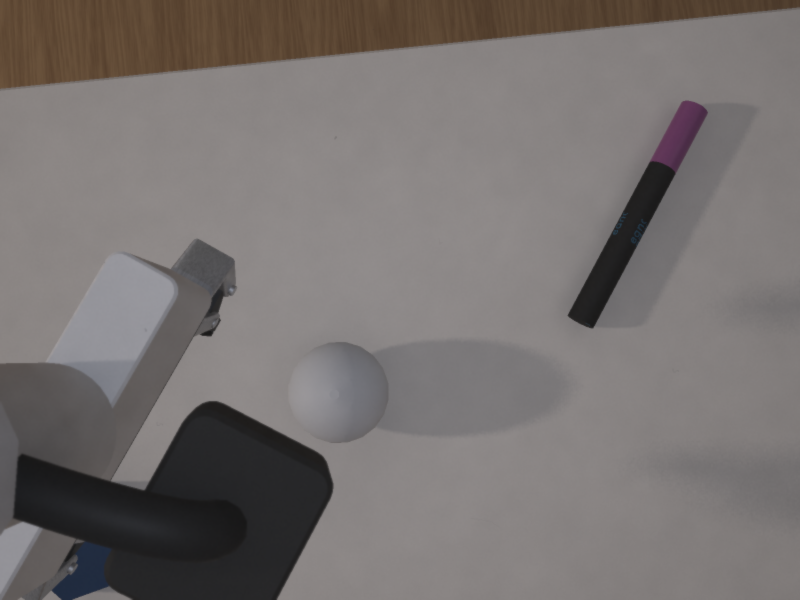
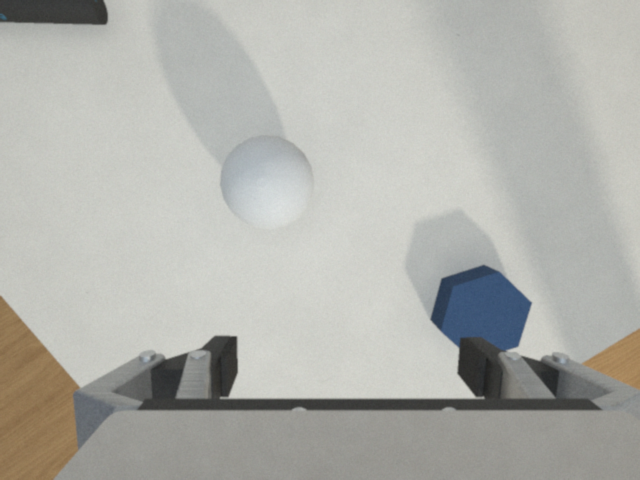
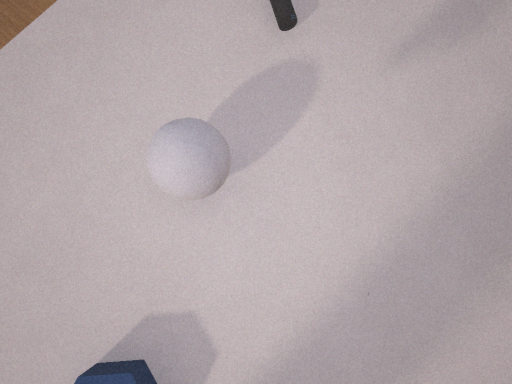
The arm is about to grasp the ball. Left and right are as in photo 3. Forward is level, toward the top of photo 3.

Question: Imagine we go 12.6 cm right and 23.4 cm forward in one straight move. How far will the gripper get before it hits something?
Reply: All the way
